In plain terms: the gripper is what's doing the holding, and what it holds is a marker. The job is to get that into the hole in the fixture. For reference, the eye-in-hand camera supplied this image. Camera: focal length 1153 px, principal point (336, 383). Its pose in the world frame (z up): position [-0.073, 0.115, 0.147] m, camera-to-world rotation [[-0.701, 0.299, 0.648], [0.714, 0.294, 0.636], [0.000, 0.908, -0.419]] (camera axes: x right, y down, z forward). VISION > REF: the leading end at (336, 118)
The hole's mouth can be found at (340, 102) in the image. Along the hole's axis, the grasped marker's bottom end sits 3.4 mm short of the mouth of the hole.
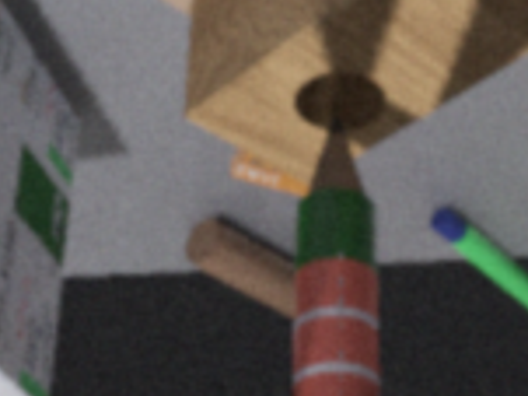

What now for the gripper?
It's lined up and straight, so push it straight in.

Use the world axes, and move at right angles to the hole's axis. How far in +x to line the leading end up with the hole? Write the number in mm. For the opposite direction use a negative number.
-1

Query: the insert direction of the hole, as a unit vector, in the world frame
[0.00, 0.00, -1.00]

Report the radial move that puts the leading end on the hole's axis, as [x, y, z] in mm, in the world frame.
[-0.7, 0.3, 0.0]
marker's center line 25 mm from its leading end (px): (336, 234)
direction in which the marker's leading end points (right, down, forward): [0.00, -0.91, 0.42]
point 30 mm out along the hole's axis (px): (340, 241)
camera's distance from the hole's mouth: 22.1 cm
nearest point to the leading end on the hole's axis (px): (340, 117)
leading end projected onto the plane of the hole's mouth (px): (336, 103)
